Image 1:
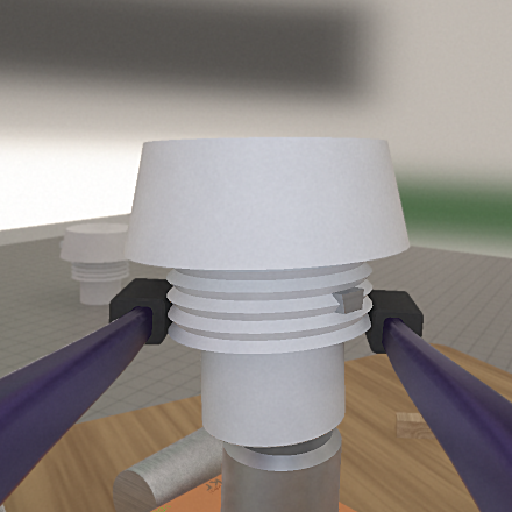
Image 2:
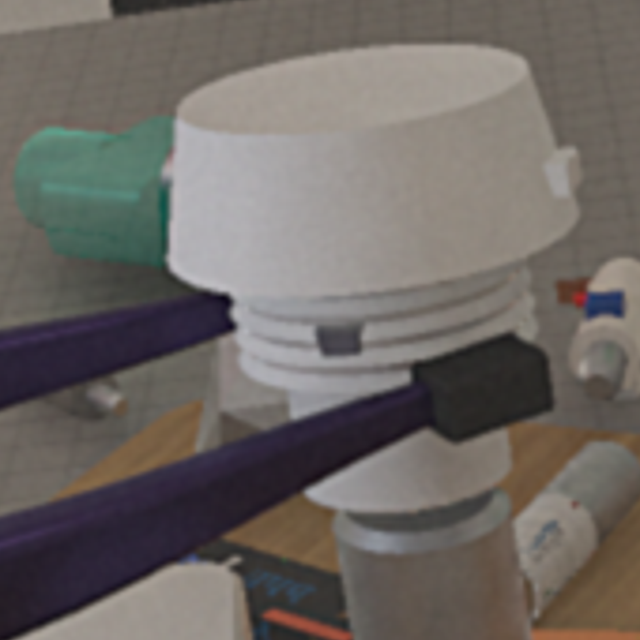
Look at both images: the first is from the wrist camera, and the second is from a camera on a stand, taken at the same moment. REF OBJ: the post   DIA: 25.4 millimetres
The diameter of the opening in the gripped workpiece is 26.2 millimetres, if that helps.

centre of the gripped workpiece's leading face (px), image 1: (274, 414)
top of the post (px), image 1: (283, 428)
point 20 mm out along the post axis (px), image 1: (286, 338)
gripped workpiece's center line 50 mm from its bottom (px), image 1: (269, 179)
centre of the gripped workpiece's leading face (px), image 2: (406, 474)
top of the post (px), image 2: (419, 500)
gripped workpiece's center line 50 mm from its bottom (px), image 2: (358, 140)
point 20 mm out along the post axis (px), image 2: (398, 371)
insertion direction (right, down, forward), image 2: [0.19, 0.95, 0.23]
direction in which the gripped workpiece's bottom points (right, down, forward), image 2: [0.16, 0.97, 0.16]
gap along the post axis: 3.5 mm
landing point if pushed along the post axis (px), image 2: (409, 496)
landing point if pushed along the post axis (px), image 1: (274, 429)
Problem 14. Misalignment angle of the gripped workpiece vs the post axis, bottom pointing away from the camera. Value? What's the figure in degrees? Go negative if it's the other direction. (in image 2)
-4
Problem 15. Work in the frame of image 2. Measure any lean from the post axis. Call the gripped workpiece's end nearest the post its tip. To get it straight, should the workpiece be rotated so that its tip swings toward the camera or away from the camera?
Away from the camera
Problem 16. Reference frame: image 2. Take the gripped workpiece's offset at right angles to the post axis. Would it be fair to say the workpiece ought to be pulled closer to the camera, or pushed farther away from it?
pulled
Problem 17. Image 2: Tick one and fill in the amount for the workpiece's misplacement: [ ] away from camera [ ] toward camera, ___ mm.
Away from camera, 1.5 mm
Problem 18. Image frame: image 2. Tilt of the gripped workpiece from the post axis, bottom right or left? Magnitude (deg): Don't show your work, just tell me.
left, 1°
